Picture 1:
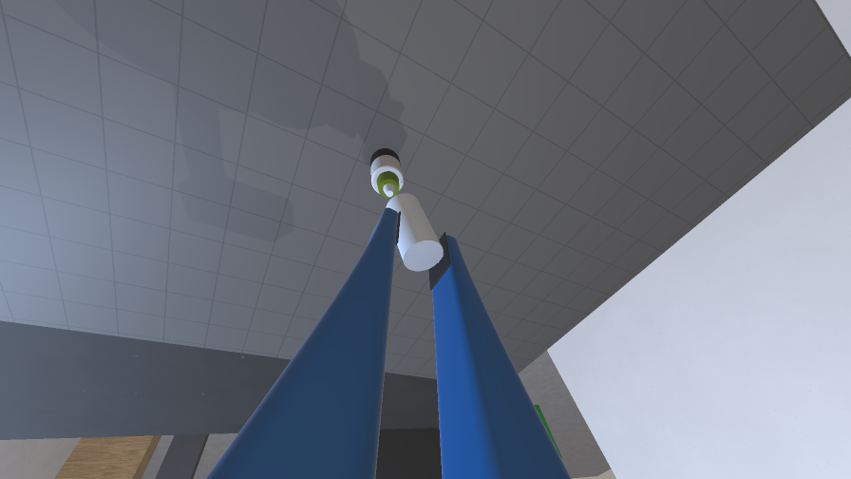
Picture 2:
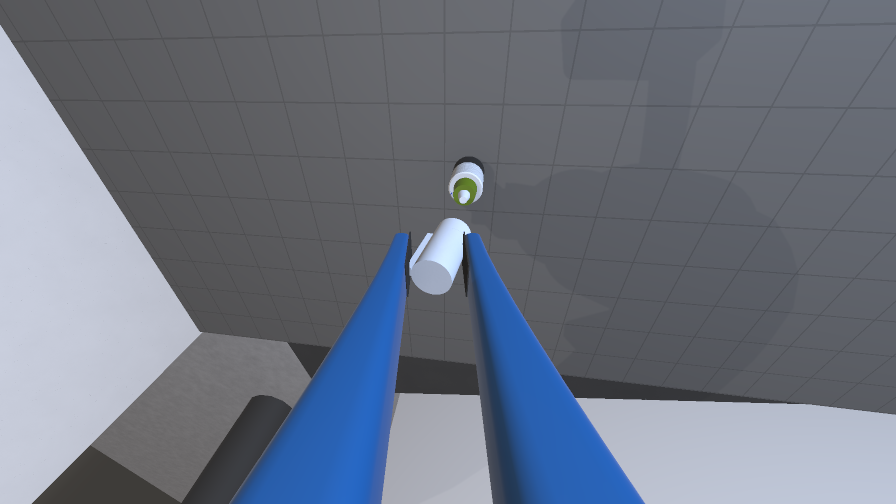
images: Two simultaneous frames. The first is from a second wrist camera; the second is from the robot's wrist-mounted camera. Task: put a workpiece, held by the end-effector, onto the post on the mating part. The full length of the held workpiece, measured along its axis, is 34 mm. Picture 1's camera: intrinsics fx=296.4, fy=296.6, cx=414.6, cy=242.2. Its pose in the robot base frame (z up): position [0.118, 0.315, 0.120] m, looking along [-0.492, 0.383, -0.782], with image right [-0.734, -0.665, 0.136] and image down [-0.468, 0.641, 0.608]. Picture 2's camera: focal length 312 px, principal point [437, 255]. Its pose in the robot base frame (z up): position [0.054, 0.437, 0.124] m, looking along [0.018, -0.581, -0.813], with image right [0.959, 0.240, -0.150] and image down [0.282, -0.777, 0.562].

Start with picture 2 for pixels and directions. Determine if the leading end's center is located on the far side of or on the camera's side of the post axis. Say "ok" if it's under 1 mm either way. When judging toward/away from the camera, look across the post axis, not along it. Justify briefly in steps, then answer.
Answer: Picture 2: leading end at [454, 233], post at [463, 200]
Picture 1: leading end at [402, 207], post at [389, 193]
Let g be the gap along the axis, d the offset away from picture 2's camera, and s the offset to the right in picture 2
s ≈ -1.1 mm
In picture 2 it looks 15.7 mm out along the axis: 0.42 g + 0.91 d + 0.01 s = 15.7
In picture 1 it looks 7.3 mm out along the axis: 0.48 g - 0.67 d - 0.57 s = 7.3
Solving: g = 23.1 mm, d = 6.6 mm
So: Far side
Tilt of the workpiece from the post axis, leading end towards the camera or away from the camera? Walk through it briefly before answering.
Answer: Leading end at [454, 233]
30 mm back along its center line: [434, 271]
If it were straight, that would be at [445, 272]
The difference has a component of 1.7 px away from the camera
At about 2.01 px/mm, that's 1.7 / 2.01 = 0.8 mm
Its rear end leans asin(0.8 / 30) = 2° that way, so its leading end points towards the camera
So: Towards
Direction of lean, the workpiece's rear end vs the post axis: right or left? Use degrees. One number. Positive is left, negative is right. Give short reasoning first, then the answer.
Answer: Leading end at [454, 233]
30 mm back along its center line: [434, 271]
If it were straight, that would be at [445, 272]
The difference has a component of 11.4 px left
At about 2.56 px/mm, that's 11.4 / 2.56 = 4.5 mm
Its rear end leans asin(4.5 / 30) = 9° that way, so its leading end points right
So: 9
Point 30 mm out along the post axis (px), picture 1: [394, 224]
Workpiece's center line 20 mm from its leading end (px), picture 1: [413, 233]
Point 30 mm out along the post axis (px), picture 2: [457, 228]
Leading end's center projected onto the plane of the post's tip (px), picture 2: [458, 211]
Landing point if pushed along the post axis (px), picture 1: [398, 185]
